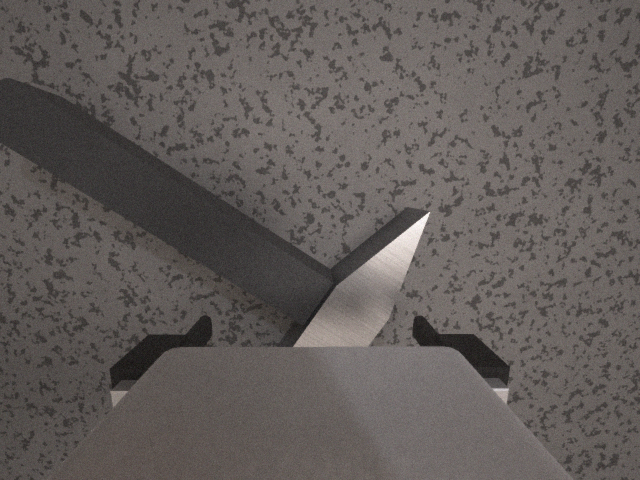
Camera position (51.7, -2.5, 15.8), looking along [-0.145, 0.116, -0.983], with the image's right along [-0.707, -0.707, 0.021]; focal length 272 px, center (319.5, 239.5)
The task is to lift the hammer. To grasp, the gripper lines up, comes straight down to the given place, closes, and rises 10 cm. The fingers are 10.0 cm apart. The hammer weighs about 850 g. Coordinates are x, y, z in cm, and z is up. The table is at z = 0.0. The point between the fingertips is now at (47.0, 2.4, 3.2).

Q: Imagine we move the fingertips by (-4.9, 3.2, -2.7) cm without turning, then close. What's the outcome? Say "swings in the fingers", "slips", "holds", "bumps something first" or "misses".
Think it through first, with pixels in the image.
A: Open fingertips: (252, 389) and (409, 388)
Their height above the table: 0.6 cm
Way in: clear.
The fingers overlap it by 2.6 cm from their tips.
They meet a corner or a slope.
That's too steep for friction to hold.
Answer: slips
